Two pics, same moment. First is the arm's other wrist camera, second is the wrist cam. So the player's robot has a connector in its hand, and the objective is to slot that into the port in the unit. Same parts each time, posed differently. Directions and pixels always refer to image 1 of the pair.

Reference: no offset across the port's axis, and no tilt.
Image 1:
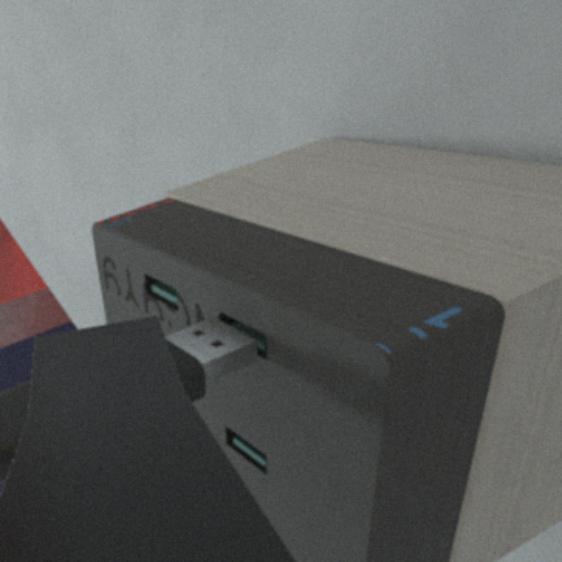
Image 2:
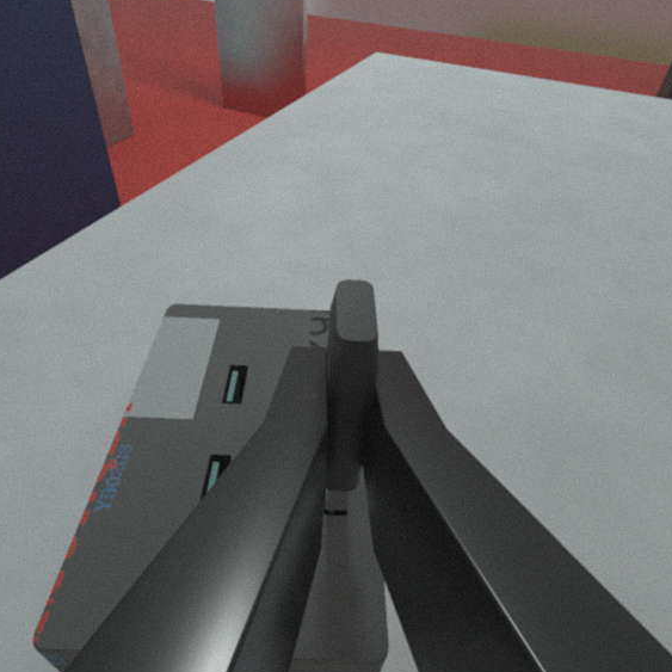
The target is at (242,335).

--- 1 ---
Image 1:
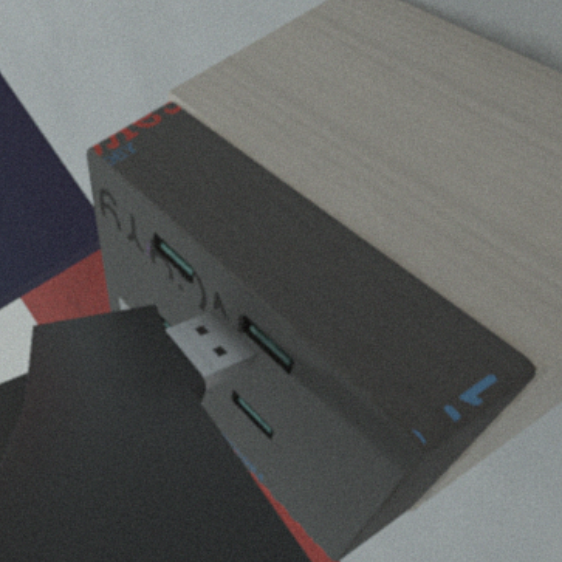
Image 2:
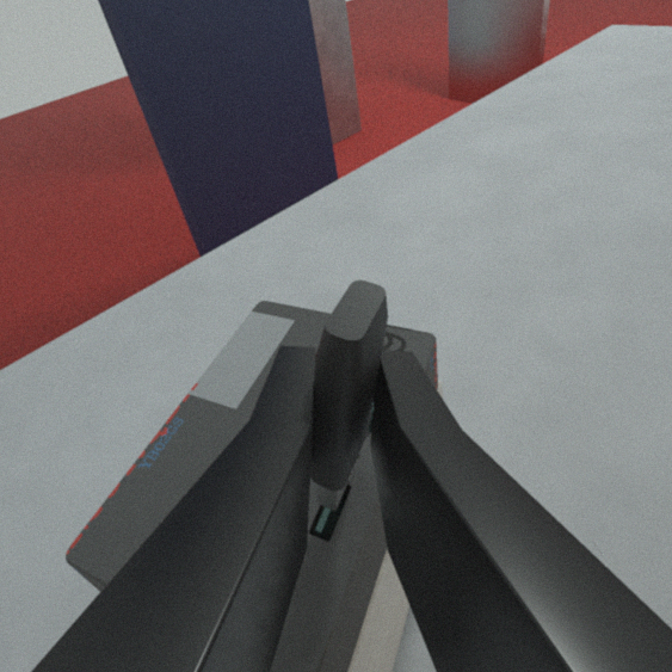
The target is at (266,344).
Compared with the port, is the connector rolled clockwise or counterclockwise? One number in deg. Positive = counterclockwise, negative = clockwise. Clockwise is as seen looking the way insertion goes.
0

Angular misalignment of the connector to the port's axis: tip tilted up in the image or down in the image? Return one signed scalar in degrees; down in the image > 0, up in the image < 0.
+9

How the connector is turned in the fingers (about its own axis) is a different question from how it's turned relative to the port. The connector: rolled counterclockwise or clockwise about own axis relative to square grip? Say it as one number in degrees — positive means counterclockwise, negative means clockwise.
-23
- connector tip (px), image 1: (234,337)
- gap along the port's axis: 3.2 mm

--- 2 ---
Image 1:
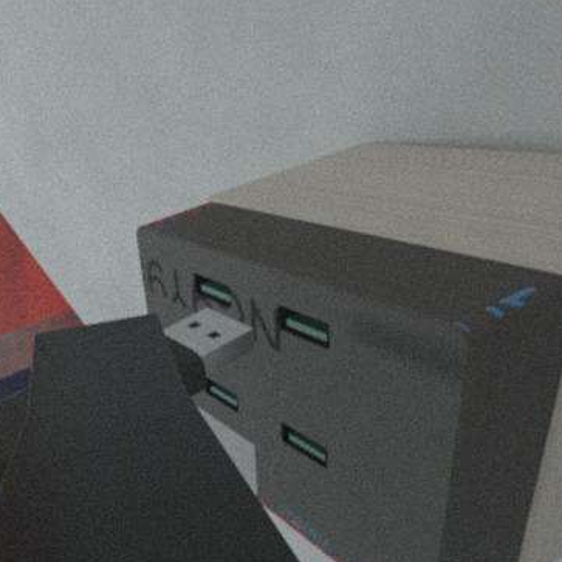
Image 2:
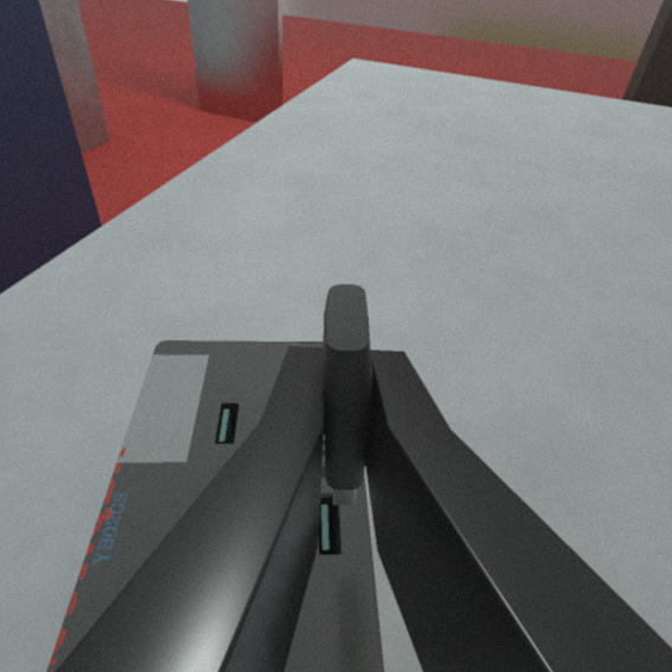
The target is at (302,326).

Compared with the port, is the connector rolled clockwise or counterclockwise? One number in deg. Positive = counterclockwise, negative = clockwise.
-3

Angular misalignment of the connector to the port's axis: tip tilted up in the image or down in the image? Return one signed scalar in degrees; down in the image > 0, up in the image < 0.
-4

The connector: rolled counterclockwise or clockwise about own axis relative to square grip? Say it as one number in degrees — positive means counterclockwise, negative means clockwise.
0
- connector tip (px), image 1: (230,327)
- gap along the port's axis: 11.8 mm

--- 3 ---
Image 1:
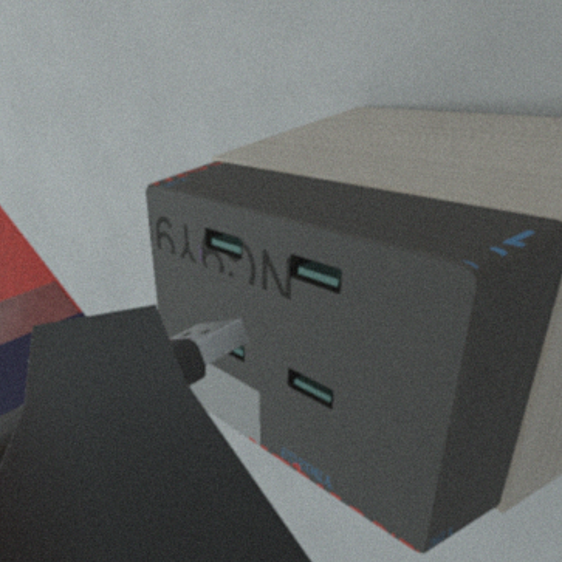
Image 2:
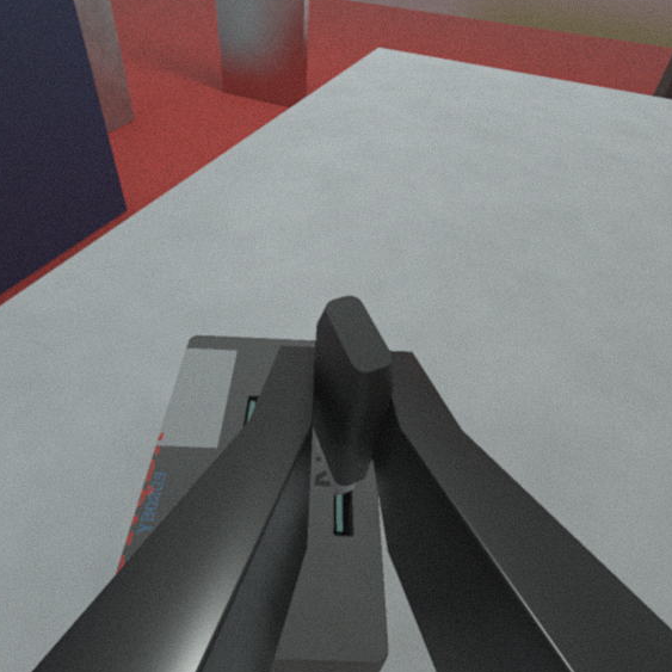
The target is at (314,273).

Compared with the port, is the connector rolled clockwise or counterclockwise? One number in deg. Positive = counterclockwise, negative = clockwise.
+23

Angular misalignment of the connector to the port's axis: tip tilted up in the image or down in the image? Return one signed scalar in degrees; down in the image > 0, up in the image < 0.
-3

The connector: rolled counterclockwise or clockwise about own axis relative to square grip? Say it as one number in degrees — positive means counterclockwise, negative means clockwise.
+23
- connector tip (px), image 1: (222,332)
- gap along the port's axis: 22.3 mm

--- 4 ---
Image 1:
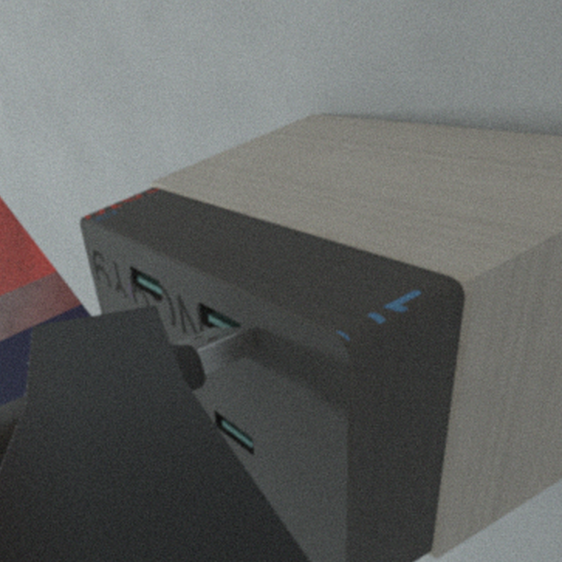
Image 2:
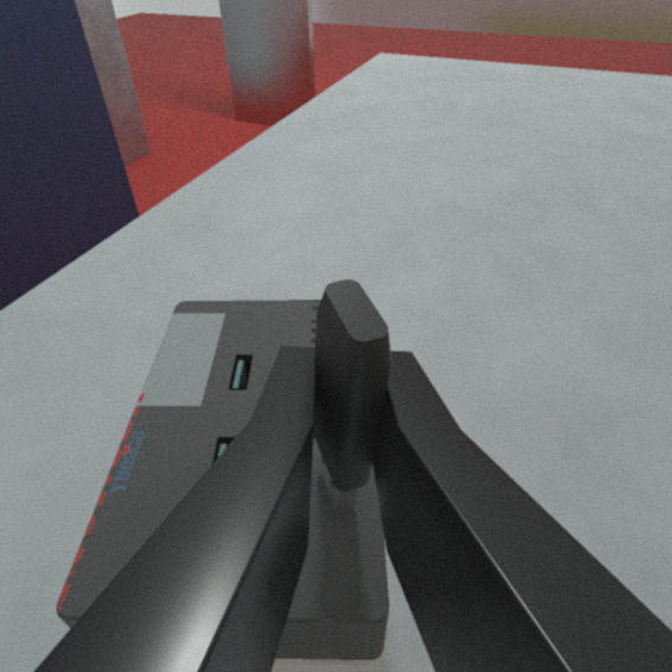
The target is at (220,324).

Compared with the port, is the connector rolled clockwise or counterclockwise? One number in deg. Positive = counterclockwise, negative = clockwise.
+22

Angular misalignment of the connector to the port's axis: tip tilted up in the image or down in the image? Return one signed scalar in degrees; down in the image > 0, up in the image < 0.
+3

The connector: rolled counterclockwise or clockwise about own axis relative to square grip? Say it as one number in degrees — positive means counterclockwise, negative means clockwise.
+22
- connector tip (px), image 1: (234,339)
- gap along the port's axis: 1.1 mm

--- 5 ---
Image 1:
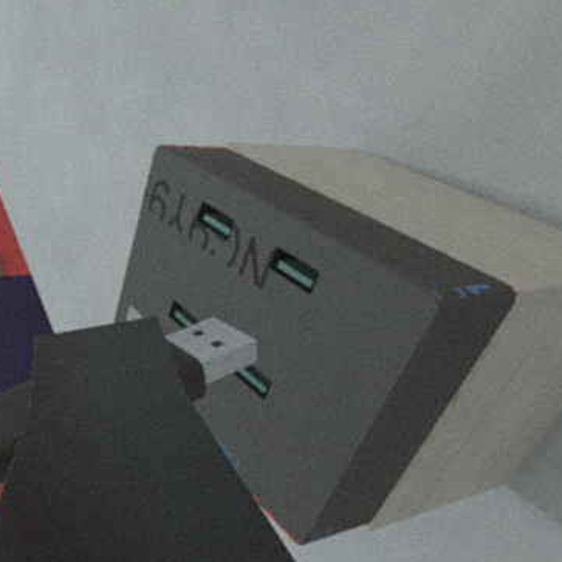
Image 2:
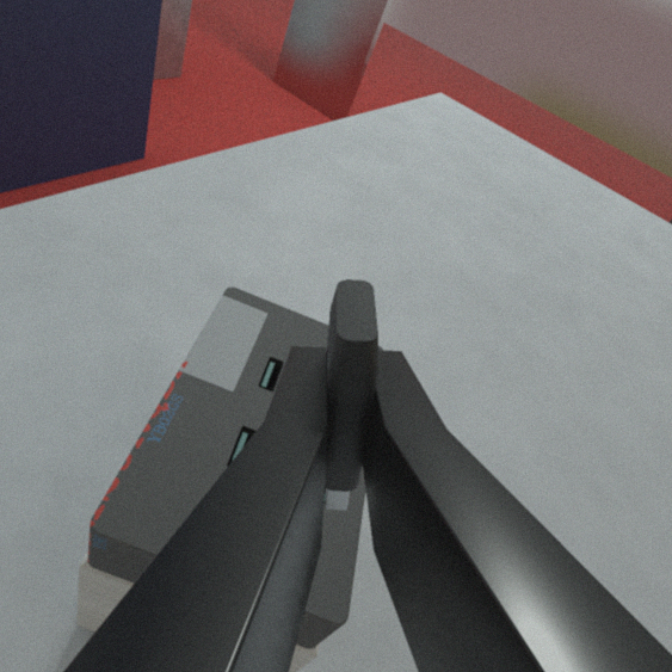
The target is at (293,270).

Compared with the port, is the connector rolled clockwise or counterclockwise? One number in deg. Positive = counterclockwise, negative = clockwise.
+11

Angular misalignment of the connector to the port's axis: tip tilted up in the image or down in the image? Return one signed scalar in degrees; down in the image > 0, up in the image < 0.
-14

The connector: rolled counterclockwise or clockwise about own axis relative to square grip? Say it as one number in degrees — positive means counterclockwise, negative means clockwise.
0
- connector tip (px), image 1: (234,338)
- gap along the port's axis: 23.8 mm
